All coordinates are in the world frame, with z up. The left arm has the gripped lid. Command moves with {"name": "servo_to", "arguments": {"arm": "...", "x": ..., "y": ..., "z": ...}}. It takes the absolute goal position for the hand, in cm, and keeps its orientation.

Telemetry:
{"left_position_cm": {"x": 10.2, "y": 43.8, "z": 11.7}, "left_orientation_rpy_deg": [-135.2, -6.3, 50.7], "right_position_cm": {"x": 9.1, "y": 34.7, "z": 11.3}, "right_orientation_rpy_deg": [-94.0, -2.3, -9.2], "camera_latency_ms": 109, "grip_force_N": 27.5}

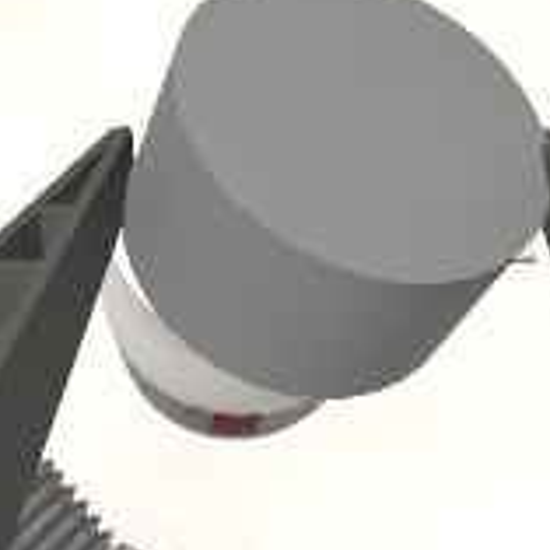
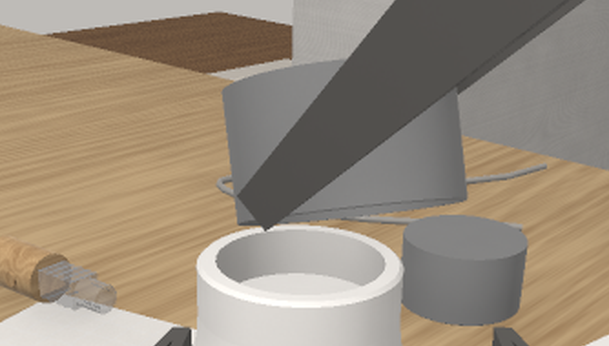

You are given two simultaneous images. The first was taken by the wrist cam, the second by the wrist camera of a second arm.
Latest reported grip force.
27.5 N

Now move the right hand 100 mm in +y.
{"name": "servo_to", "arguments": {"arm": "right", "x": 9.1, "y": 44.7, "z": 11.3}}
